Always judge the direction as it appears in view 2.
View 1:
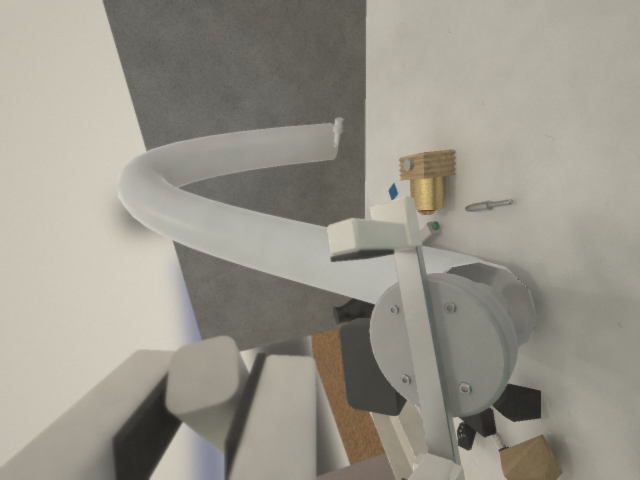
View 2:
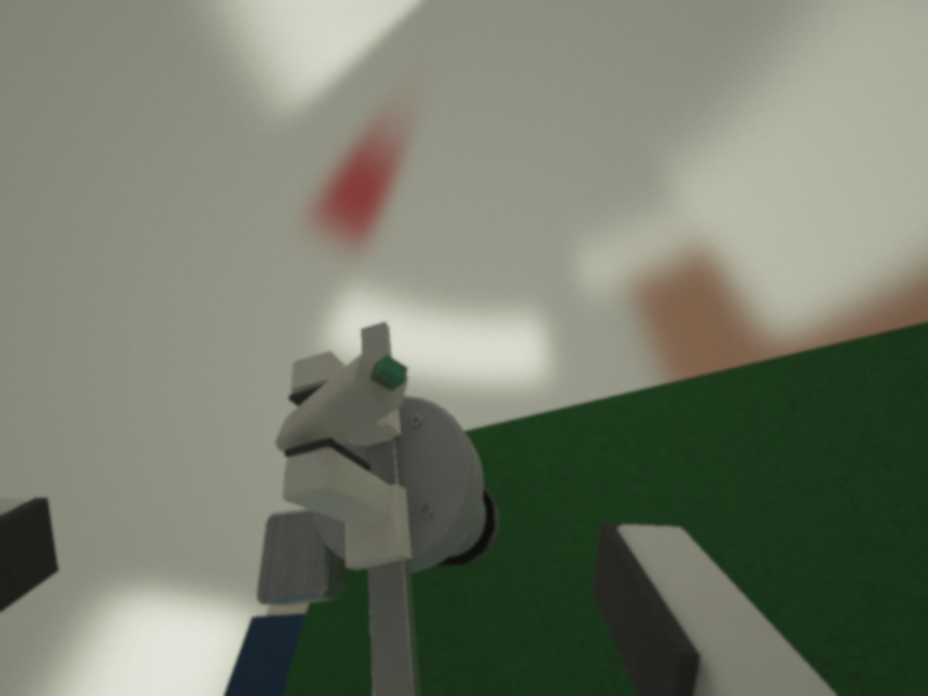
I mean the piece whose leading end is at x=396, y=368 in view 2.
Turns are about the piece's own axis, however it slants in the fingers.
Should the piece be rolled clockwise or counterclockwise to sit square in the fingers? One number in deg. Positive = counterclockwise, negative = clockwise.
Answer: 17

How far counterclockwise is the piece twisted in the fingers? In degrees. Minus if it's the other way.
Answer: -17
